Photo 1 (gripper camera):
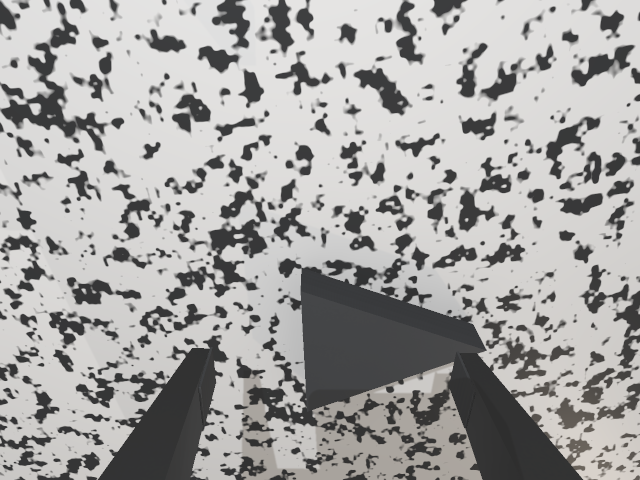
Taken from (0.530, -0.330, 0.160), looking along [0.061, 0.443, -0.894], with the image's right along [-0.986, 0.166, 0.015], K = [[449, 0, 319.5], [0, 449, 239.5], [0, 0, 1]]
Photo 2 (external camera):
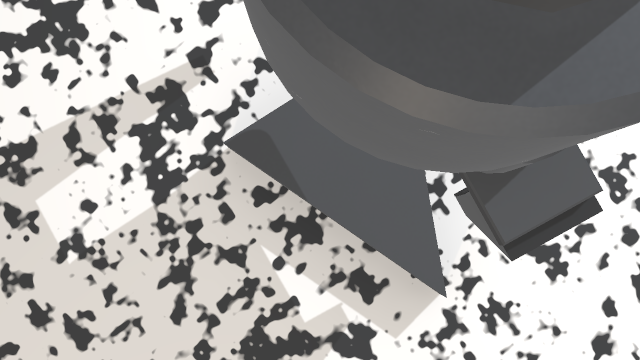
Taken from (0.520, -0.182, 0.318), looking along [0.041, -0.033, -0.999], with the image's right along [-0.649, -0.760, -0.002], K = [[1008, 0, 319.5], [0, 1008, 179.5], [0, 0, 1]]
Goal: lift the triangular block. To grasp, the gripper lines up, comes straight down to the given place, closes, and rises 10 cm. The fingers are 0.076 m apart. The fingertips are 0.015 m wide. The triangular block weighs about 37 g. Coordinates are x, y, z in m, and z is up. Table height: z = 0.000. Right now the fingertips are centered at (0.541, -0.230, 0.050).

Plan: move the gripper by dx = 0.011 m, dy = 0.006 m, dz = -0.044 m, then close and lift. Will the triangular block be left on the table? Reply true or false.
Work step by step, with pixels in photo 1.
Open fingertips: (214, 304) and (397, 308)
Their height above the table: 0.006 m
Way in: a finger hits the triangular block at (404, 323).
Answer: true
